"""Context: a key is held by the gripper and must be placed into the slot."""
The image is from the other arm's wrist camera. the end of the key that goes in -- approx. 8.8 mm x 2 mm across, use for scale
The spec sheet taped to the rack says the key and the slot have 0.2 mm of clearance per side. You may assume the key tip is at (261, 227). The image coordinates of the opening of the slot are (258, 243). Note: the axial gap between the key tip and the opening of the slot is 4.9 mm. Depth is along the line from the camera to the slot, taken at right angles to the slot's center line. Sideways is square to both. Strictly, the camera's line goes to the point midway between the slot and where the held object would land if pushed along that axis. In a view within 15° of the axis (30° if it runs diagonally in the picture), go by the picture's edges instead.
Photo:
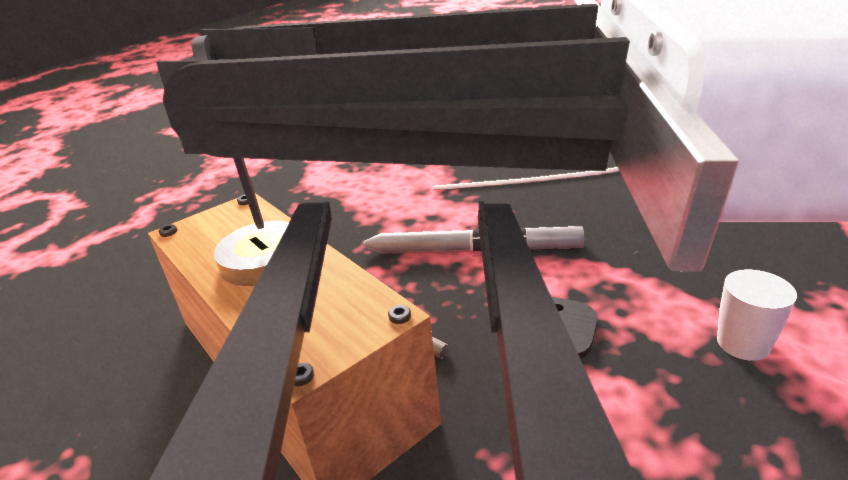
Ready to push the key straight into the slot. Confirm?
Not yet. Tilt the key's back end 5° to the near side, pivoting on its tip. Twist it 23° counterclockwise, as seen from its back end. Move the key 2.0 mm left. Then slide it straight in.

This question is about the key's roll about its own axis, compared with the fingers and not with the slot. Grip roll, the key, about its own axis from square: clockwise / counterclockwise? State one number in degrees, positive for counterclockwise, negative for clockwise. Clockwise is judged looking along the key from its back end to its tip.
+21

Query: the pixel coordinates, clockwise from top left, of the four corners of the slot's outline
(248, 239), (255, 236), (269, 247), (261, 251)

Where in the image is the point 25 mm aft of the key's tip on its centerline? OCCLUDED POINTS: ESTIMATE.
(235, 148)

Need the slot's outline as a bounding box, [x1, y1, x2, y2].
[248, 236, 269, 251]

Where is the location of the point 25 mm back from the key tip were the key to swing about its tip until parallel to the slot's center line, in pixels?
(239, 150)

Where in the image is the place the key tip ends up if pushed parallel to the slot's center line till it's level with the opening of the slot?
(265, 241)
